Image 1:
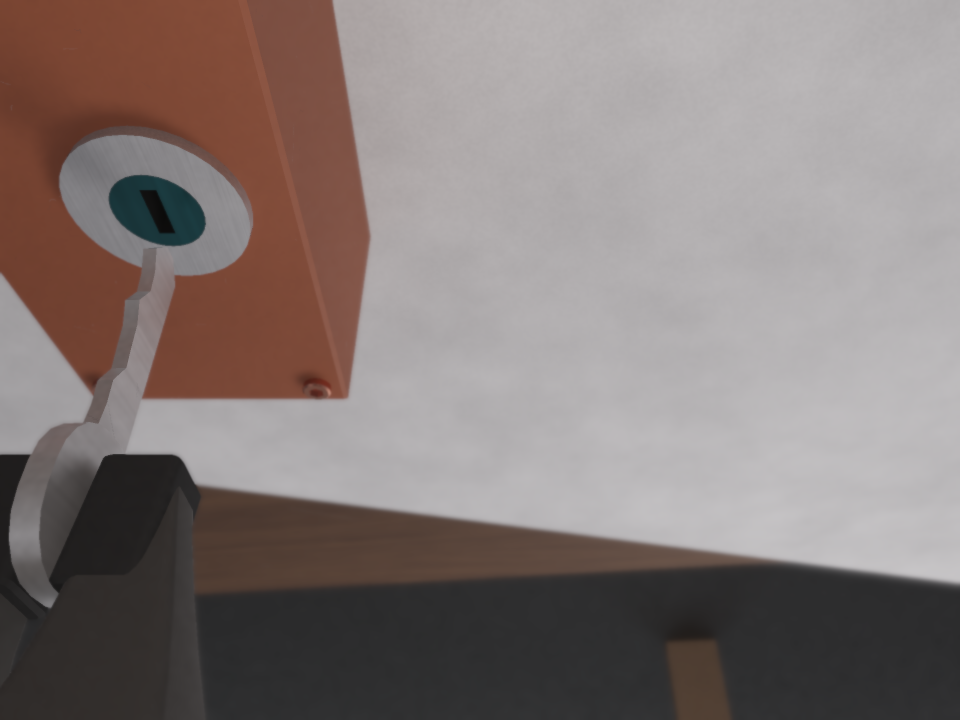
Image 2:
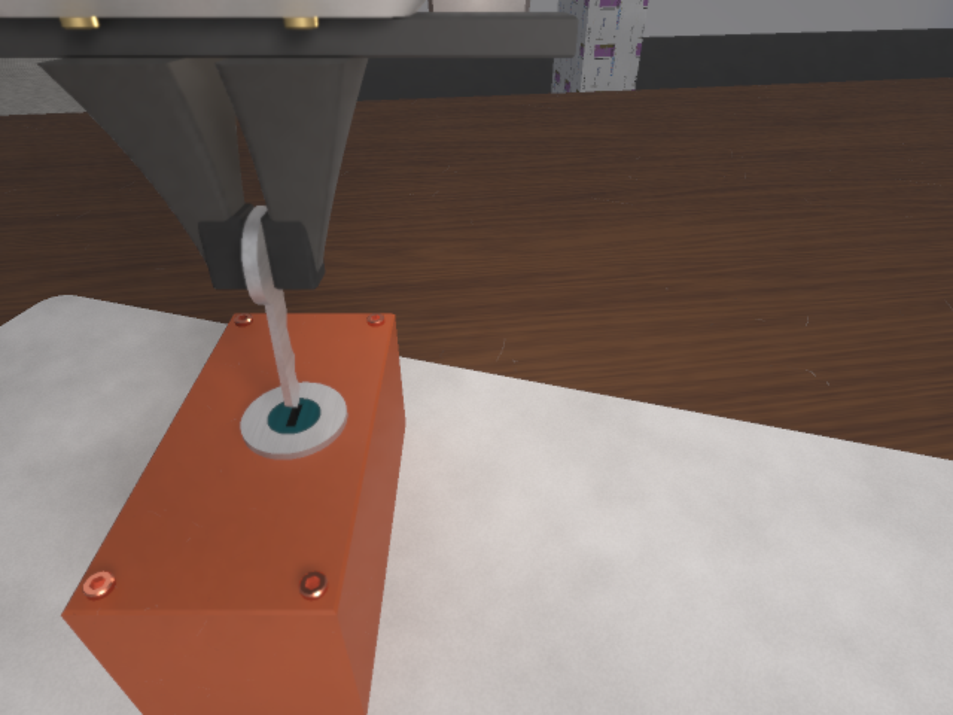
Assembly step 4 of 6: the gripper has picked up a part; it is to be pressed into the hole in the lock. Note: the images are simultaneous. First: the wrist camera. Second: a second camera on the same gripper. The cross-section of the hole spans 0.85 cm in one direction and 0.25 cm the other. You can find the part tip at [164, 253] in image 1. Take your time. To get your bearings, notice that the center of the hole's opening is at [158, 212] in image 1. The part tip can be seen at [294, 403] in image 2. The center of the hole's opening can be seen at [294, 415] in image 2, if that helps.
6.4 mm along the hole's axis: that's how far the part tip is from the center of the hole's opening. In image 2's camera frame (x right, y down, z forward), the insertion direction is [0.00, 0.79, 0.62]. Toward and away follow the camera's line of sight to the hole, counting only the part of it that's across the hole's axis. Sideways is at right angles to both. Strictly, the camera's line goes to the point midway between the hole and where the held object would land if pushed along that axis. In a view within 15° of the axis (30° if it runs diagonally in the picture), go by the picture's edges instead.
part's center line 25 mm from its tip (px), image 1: [120, 390]
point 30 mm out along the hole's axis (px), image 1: [91, 370]
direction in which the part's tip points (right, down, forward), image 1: [-0.05, -0.79, 0.61]
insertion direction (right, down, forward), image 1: [0.00, -0.79, 0.61]
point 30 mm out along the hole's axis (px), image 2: [269, 321]
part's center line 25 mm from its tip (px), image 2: [279, 322]
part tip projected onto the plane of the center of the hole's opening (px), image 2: [298, 422]
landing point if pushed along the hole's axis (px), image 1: [175, 224]

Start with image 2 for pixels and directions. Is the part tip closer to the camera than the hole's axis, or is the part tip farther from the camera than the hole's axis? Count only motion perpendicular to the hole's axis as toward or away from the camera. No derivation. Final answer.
closer

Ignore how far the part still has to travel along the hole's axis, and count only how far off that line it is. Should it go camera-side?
No.

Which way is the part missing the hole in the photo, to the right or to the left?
It's missing it to the right.

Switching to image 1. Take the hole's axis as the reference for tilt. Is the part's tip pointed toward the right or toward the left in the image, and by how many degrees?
Toward the left, 2°

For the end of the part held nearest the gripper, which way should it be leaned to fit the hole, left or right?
left
